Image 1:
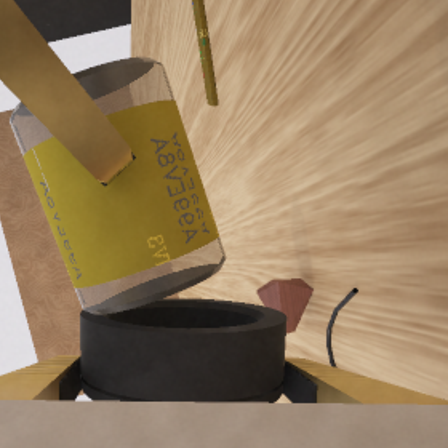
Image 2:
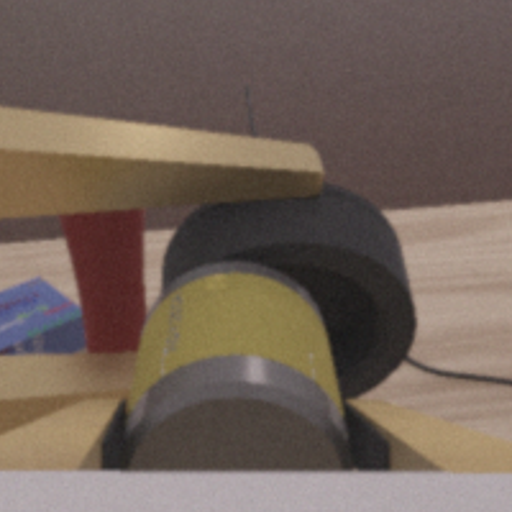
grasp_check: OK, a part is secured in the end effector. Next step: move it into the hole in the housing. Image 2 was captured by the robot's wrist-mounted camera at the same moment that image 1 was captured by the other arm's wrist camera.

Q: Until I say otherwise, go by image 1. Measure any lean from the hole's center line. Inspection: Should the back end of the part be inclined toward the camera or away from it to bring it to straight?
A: The back end should be inclined 3° away from the camera.
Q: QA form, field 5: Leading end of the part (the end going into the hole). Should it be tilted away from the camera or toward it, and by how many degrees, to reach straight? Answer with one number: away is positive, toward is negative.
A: -3°
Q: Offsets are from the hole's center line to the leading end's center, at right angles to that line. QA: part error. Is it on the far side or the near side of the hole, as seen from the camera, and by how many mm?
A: Near side, 14.2 mm
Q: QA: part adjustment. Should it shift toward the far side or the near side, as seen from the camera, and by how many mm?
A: Far side, 14.2 mm
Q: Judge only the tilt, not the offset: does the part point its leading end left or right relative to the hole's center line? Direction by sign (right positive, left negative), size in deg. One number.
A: 20
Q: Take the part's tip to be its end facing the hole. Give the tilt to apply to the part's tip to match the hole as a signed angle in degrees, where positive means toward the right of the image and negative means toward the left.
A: -20°
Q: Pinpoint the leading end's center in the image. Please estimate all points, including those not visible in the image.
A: (156, 288)
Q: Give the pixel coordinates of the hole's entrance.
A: (182, 312)
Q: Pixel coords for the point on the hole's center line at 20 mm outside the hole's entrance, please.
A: (184, 248)
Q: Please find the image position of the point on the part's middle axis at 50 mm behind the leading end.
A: (93, 113)
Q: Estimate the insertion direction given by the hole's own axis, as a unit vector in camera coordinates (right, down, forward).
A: [-0.01, 0.98, 0.18]
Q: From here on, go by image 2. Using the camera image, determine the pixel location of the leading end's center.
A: (233, 342)
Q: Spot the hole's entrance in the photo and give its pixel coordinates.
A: (286, 338)
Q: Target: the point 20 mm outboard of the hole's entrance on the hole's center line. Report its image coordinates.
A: (292, 401)
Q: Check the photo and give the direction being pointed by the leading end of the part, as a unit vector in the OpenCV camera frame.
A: [0.05, -0.46, 0.89]
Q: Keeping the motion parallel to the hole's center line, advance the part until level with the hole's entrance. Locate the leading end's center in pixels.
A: (232, 314)
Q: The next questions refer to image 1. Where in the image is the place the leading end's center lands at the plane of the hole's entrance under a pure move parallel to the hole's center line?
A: (155, 320)
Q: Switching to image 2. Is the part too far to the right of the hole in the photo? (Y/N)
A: N
